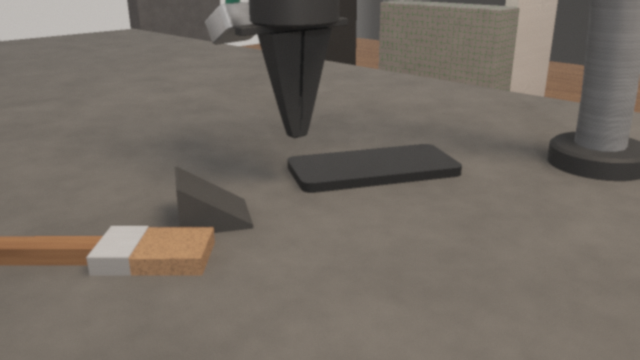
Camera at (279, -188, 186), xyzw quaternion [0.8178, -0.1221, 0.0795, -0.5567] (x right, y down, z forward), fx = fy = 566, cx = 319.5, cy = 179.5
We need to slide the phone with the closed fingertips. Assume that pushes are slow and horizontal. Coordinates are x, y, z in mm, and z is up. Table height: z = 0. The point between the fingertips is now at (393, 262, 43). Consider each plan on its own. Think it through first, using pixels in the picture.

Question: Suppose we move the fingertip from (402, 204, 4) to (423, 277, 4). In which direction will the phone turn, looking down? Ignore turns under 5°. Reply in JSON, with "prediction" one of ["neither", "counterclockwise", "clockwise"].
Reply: Center of mass: (373, 166)
Path: (327, 202) to (325, 169)
Looking along the push, its line passes 45 mm left of the center of mass.
Pushing on the left turns it clockwise.
Answer: {"prediction": "clockwise"}

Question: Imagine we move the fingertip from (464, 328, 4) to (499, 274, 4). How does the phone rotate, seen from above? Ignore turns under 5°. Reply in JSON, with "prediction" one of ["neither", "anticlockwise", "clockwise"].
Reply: Center of mass: (373, 166)
Path: (348, 148) to (403, 161)
Looking along the push, its line passes 29 mm left of the center of mass.
Pushing on the left turns it clockwise.
Answer: {"prediction": "clockwise"}

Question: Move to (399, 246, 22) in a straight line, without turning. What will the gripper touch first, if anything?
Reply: Path of the gripper's tip: (297, 136) to (309, 164)
Height above the table: 43 mm to 22 mm
Nothing is in the way.
Answer: Nothing

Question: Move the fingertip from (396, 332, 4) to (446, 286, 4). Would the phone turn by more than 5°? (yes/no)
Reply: Center of mass: (373, 166)
Path: (283, 153) to (345, 163)
Looking along the push, its line passes 3 mm right of the center of mass.
The fingertip meets that side 49° from head-on, so it slides along it, and the force ends up right of the center of mass.
That turns it counterclockwise.
Answer: yes

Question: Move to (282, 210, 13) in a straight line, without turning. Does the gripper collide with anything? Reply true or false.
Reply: Path of the gripper's tip: (297, 136) to (170, 207)
Height above the table: 43 mm to 13 mm
After 86 mm, a finger hits the wedge at (205, 182).
Answer: true

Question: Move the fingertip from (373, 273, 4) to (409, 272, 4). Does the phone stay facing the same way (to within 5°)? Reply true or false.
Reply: Center of mass: (373, 166)
Path: (272, 176) to (311, 172)
The line of the push goes through the center of mass.
That leaves almost no lever to turn it.
Answer: true

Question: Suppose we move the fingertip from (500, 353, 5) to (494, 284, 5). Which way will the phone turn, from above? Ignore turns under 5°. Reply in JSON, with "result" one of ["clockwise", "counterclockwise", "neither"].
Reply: Center of mass: (373, 166)
Path: (373, 137) to (393, 158)
Looking along the push, its line passes 25 mm left of the center of mass.
Pushing on the left turns it clockwise.
Answer: {"result": "clockwise"}

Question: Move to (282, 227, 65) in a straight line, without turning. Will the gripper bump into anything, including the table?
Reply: Path of the gripper's tip: (297, 136) to (161, 135)
Height above the table: 43 mm to 65 mm
Nothing is in the way.
Answer: No
